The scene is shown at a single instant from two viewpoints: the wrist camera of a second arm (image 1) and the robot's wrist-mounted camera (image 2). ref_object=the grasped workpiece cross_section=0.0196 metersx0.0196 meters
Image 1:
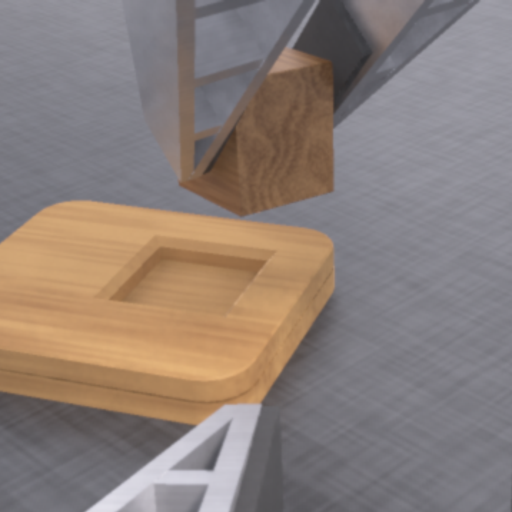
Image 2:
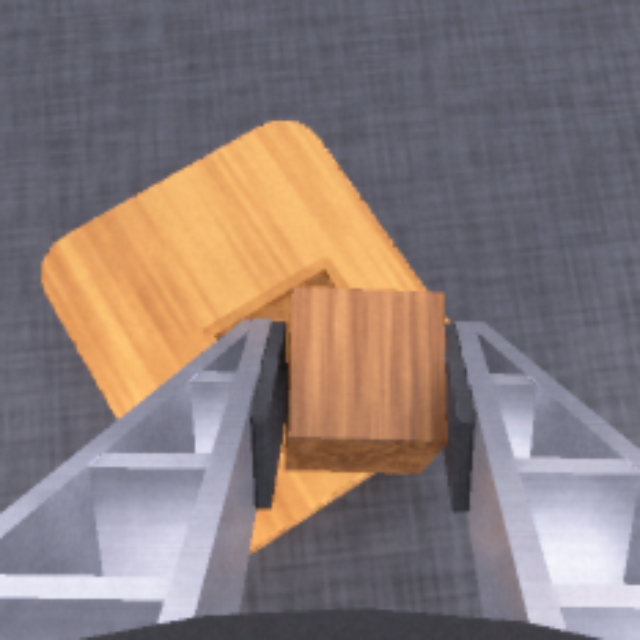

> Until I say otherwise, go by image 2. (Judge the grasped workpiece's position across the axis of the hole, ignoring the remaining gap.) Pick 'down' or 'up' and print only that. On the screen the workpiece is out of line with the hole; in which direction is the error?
down
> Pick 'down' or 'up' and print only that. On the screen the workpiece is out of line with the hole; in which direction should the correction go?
up
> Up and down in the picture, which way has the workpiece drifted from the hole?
Down
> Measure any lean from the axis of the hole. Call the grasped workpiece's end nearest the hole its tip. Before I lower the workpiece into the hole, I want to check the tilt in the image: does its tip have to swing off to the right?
Yes
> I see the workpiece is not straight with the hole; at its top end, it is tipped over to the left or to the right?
It is tipped to the right.
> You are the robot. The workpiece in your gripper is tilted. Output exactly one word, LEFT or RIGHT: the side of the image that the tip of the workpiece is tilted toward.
LEFT
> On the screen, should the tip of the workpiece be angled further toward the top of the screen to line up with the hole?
Yes
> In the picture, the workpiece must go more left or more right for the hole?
More left
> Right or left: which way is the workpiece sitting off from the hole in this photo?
right
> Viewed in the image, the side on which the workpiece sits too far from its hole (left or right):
Right
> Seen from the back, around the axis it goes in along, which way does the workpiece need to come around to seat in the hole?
Counterclockwise
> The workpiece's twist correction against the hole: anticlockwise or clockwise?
The twist correction is anticlockwise.
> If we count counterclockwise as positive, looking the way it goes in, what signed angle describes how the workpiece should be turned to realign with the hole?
33.7°
